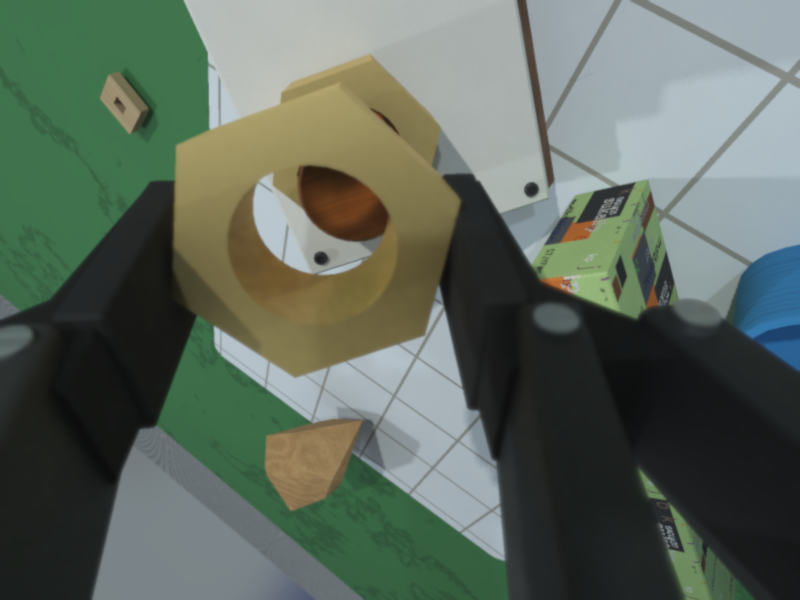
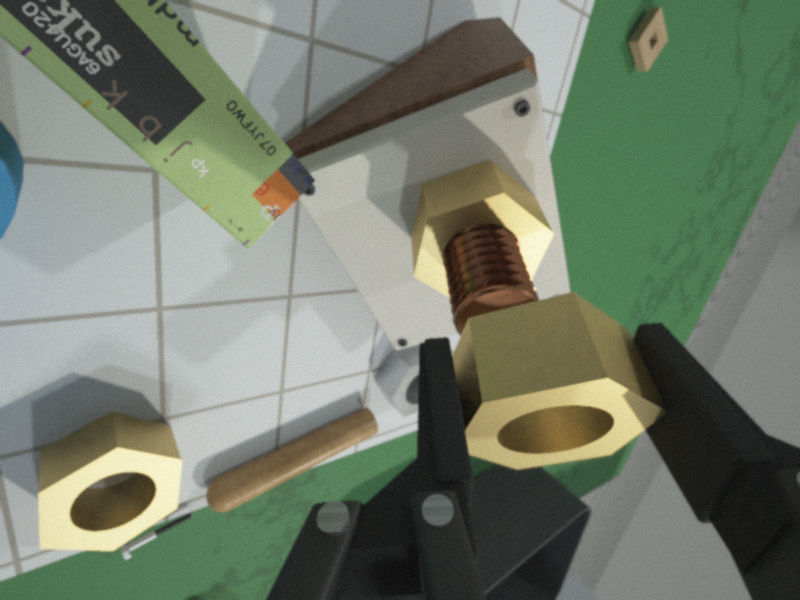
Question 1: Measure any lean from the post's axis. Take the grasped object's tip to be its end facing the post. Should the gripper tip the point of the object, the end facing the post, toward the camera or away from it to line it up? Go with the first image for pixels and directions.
Toward the camera

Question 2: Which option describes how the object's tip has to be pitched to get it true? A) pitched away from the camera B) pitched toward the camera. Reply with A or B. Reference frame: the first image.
B

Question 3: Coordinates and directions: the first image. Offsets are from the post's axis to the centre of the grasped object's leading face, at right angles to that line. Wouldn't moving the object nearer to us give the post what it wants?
Yes

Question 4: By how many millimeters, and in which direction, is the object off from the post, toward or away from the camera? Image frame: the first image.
1.4 mm away from the camera

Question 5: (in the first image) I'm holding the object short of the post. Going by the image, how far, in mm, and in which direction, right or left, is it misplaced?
5.9 mm, left

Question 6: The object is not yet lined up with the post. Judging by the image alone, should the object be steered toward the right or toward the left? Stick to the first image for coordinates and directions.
Toward the right

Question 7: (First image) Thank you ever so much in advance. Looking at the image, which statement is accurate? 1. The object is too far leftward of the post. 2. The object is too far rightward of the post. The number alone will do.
1
